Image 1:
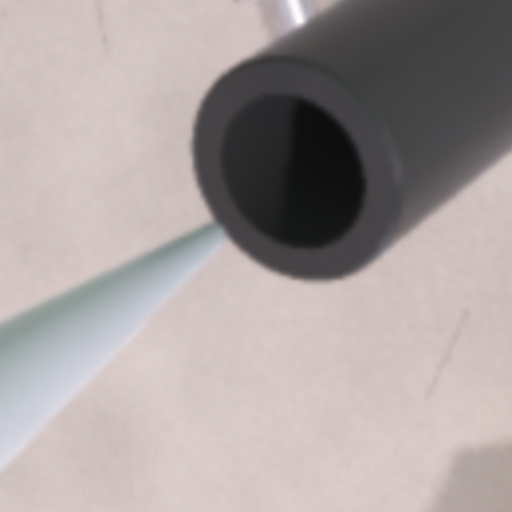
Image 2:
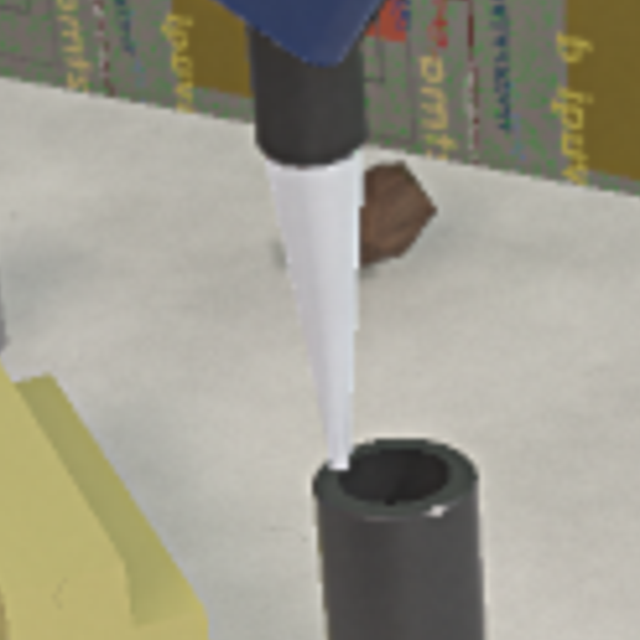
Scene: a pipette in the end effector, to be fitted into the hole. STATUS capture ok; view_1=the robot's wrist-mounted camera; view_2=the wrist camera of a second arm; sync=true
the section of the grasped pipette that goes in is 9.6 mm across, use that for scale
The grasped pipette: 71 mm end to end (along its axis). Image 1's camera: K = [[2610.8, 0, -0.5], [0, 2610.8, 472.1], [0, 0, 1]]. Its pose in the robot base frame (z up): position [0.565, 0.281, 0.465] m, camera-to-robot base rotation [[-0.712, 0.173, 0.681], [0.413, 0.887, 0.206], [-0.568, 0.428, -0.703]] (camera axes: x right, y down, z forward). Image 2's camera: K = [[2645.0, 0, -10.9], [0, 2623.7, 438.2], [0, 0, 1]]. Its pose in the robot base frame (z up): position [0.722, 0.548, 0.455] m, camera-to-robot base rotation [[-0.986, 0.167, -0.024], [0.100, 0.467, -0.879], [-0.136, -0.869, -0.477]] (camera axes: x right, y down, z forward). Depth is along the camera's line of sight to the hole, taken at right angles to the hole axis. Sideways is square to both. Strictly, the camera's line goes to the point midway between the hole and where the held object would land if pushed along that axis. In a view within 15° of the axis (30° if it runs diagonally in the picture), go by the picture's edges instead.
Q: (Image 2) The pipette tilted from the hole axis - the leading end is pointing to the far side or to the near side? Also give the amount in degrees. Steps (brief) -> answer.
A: If it were straight, the pipette would be seen about 60° from end-on
It's seen about 60° from end-on
Its back end leans 60 - 60 = 0°
=> 0°

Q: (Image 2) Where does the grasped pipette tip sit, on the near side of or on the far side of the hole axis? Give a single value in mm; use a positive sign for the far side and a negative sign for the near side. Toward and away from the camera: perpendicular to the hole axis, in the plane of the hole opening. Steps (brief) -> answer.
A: Image 2: leading end at (340, 466), hole at (394, 475)
Image 1: leading end at (214, 234), hole at (292, 172)
Let g be the gap along the axis, d the offset away from image 2's camera, and s the offset to the right in image 2
s ≈ -5.5 mm
In image 2 it looks 1.4 mm out along the axis: 0.86 g + 0.5 d + 0.01 s = 1.4
In image 1 it looks 0.4 mm across the axis (down is positive): -0.9 d + 0.43 s = 0.4
Solving: g = 3.5 mm, d = -3.1 mm
=> -3.1

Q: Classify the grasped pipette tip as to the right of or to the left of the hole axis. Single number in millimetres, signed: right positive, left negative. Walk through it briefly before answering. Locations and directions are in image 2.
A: Leading end at (340, 466), hole at (394, 475)
Gap along the axis ≈ 3.4 mm
Pushed straight in, it lands at (342, 494)
Its miss has a component of 53.3 px left
Scale that way ≈ 9.63 px/mm
Offset = 53.3 / 9.63 = 5.5 mm
=> -5.5

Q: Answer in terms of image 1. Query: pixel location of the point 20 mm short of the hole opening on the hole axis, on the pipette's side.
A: (144, 277)

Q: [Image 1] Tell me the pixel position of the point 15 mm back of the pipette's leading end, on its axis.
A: (102, 314)

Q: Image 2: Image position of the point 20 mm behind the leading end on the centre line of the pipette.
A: (325, 295)

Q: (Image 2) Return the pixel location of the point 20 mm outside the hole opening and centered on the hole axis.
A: (382, 307)

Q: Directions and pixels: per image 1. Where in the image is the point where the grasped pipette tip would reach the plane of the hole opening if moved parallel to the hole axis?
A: (238, 217)
